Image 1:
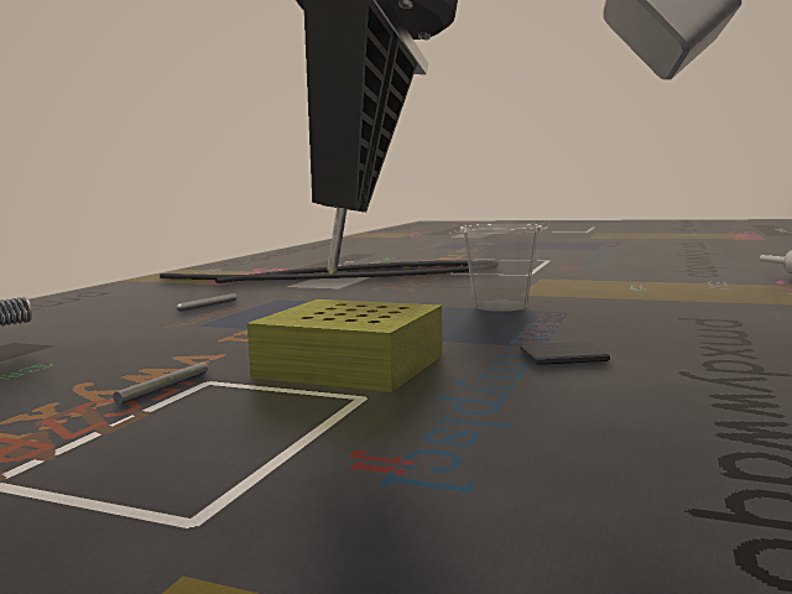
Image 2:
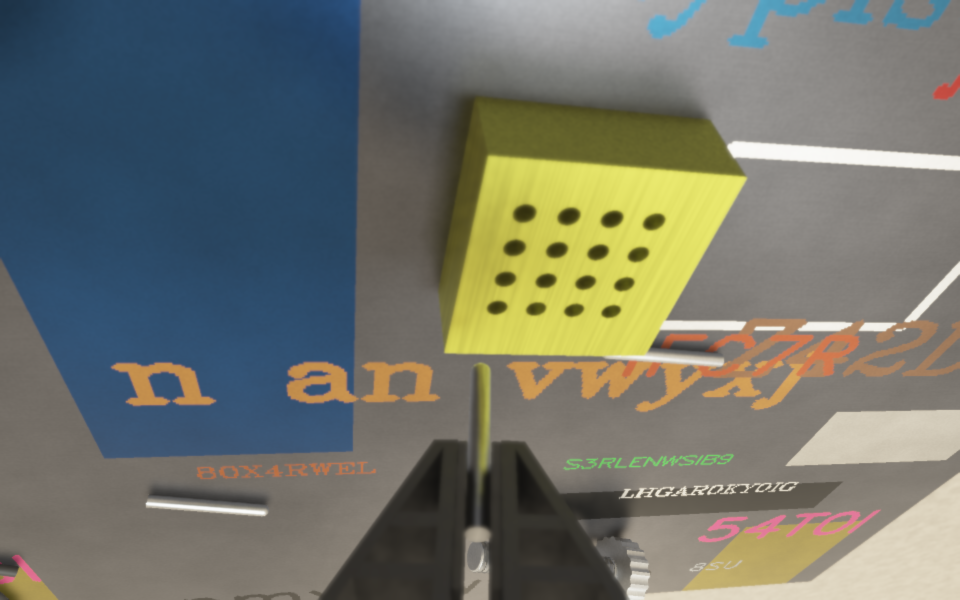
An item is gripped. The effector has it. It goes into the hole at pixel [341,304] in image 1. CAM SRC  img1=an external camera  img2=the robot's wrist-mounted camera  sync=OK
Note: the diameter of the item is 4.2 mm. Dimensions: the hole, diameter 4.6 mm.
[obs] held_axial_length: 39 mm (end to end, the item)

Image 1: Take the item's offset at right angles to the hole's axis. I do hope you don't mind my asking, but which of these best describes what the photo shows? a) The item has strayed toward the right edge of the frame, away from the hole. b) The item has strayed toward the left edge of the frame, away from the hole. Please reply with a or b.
b

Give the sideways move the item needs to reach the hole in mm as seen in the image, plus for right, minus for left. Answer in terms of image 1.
+3.3 mm

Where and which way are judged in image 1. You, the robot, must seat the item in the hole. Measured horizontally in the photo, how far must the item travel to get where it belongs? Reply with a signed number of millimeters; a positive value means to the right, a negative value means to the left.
+3.3 mm

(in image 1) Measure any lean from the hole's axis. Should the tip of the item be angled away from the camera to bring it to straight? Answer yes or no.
yes

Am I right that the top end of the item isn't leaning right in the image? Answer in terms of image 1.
No

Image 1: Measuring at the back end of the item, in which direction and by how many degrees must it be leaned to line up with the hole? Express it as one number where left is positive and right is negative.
+11°

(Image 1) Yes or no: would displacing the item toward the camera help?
Yes

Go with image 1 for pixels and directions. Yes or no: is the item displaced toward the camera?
No

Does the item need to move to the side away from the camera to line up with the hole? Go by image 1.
No
